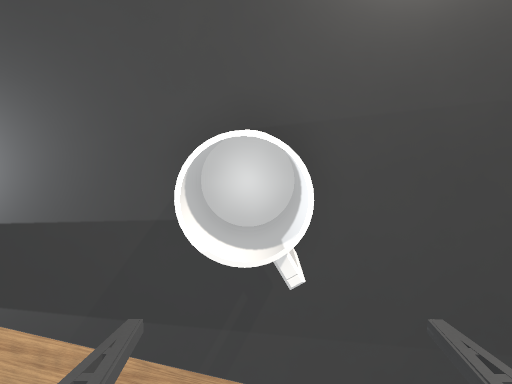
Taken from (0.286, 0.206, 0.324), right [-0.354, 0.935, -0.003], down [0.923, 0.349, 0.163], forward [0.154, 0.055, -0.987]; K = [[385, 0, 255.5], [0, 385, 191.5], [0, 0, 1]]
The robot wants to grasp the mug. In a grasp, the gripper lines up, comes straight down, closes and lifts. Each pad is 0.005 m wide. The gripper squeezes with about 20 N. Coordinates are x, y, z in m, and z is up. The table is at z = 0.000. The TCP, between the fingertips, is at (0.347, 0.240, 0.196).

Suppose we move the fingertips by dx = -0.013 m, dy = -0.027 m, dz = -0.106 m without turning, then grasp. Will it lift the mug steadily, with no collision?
Yes

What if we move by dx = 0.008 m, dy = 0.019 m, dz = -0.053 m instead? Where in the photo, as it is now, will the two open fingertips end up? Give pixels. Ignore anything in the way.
(205, 297) and (408, 297)

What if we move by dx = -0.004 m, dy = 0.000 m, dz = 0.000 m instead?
(147, 314) and (432, 314)

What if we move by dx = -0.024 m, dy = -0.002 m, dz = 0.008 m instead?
(153, 273) and (464, 273)

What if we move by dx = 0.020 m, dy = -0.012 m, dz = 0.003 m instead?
(91, 369) and (376, 369)
